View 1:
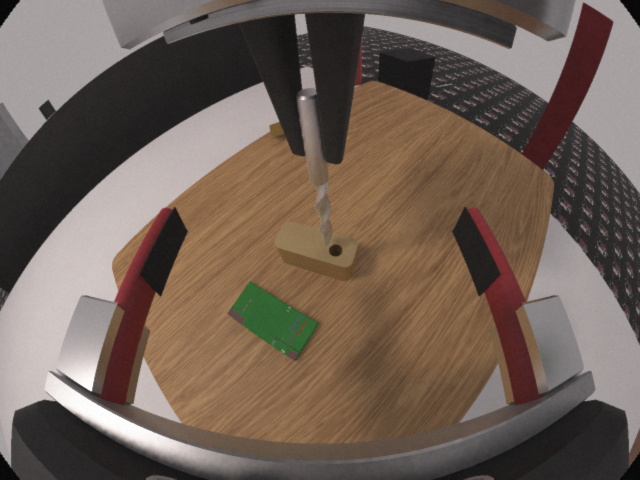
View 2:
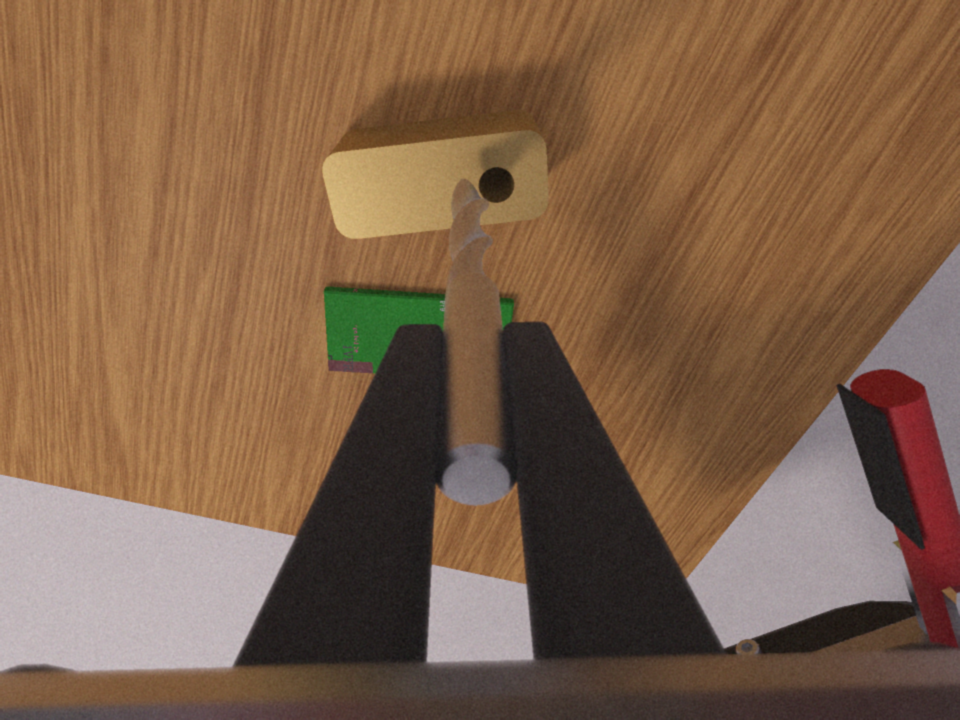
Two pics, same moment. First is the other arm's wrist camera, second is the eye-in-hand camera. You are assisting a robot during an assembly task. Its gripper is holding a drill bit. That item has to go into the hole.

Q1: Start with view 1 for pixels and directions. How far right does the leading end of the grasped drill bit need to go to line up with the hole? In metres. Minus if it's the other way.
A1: +0.0056

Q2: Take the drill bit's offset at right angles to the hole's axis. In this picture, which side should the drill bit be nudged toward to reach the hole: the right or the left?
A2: It should be nudged toward the right.

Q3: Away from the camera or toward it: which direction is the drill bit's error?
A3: Away from the camera.

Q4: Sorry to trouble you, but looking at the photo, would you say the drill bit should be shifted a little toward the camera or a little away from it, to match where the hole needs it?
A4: toward
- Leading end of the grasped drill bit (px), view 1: (326, 238)
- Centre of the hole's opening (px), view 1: (335, 250)
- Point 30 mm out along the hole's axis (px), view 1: (334, 225)
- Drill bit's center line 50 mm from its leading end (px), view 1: (319, 183)
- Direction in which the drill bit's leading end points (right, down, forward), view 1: [0.08, 0.50, 0.86]
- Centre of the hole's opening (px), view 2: (496, 185)
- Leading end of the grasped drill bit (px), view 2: (470, 194)
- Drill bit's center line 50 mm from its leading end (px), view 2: (472, 288)
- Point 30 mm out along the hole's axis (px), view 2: (502, 228)
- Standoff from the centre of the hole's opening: 0.0095 m
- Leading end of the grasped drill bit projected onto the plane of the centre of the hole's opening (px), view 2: (469, 183)
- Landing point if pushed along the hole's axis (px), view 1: (326, 246)

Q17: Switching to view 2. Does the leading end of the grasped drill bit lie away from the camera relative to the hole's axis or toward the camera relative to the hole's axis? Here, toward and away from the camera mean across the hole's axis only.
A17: Toward

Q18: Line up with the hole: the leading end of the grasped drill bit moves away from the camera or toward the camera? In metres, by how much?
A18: Away, 0.0012 m
